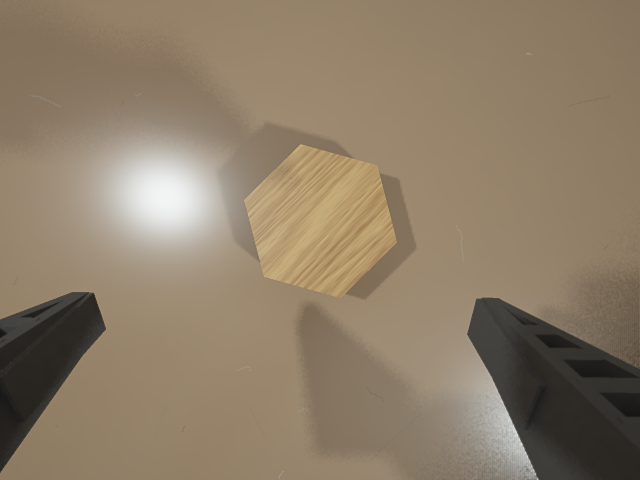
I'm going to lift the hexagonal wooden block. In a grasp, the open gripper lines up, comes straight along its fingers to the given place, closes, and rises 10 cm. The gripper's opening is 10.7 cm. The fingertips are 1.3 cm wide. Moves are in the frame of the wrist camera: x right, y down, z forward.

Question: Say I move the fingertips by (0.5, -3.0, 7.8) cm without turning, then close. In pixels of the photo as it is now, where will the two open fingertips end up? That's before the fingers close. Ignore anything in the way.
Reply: (209, 221) and (412, 224)

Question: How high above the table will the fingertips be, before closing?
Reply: 1.7 cm

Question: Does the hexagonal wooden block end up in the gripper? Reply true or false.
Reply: true
